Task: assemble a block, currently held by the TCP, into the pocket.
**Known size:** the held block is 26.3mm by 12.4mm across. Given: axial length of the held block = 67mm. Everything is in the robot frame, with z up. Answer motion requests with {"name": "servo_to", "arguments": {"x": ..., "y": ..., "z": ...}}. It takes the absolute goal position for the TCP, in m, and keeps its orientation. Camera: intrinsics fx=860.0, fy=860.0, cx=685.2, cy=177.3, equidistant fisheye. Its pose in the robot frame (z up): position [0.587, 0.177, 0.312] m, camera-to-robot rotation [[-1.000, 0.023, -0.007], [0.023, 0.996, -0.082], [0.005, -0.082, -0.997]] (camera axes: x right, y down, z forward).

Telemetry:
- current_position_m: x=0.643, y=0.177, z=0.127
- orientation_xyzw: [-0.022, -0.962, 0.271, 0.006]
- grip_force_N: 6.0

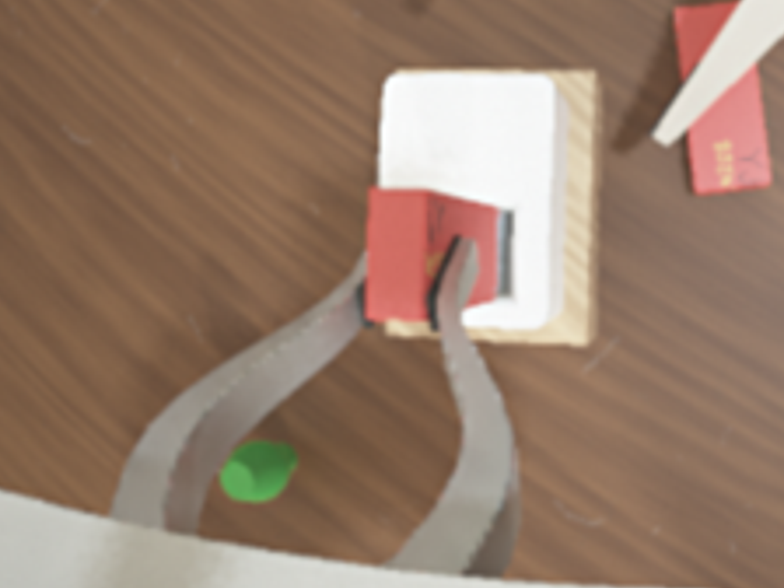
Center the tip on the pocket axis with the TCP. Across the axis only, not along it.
{"name": "servo_to", "arguments": {"x": 0.643, "y": 0.177, "z": 0.127}}
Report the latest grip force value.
6.0 N
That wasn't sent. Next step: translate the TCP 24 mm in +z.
{"name": "servo_to", "arguments": {"x": 0.643, "y": 0.177, "z": 0.151}}
